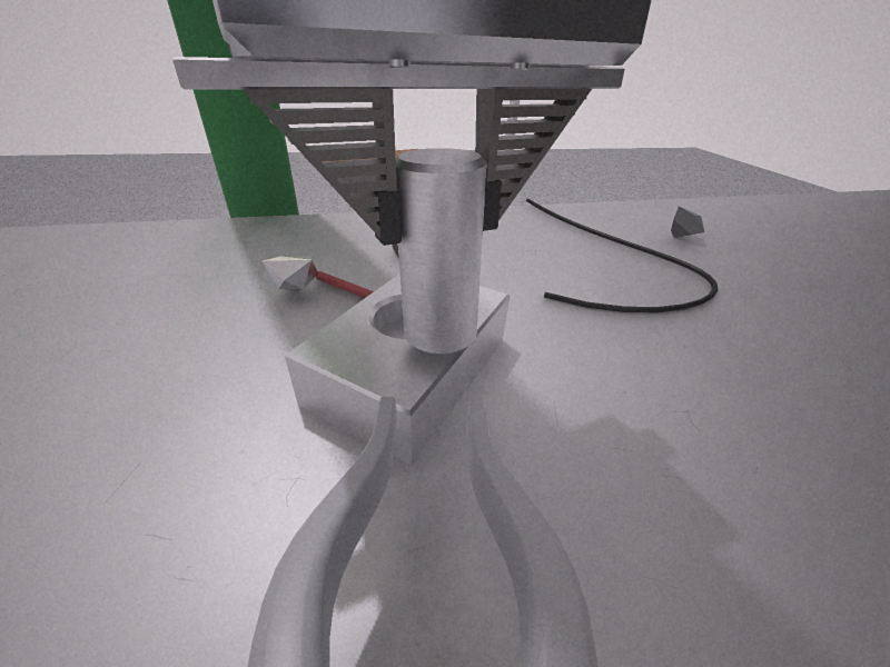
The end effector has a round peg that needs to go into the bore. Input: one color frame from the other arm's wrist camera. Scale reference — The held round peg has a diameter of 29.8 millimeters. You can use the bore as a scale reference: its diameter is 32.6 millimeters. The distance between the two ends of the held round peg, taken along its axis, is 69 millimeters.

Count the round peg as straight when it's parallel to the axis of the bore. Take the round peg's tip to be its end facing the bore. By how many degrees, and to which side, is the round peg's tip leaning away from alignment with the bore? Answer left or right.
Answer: 2 degrees, right

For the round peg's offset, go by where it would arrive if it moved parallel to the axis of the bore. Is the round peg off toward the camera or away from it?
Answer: toward

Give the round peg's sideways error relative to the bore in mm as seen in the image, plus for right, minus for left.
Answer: +14.1 mm

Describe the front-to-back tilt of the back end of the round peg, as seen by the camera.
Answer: Leaning away from the camera
